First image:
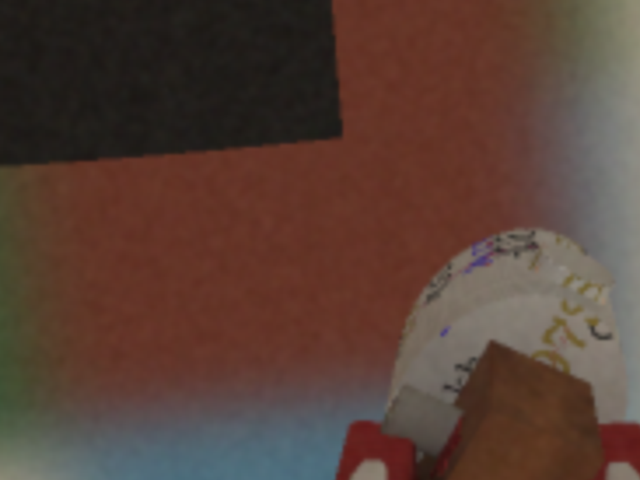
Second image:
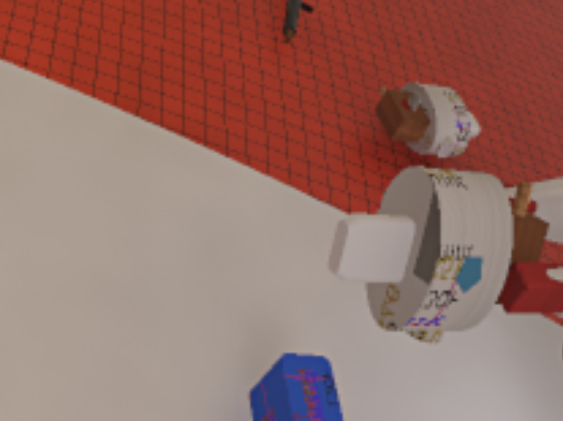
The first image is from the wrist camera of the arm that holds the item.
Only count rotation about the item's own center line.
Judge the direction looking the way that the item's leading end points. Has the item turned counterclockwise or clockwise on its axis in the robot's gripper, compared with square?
Clockwise
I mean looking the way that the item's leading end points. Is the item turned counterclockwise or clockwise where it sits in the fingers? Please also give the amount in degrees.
Clockwise, 27°
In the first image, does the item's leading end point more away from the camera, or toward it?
Away
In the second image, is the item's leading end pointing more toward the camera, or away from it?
Toward
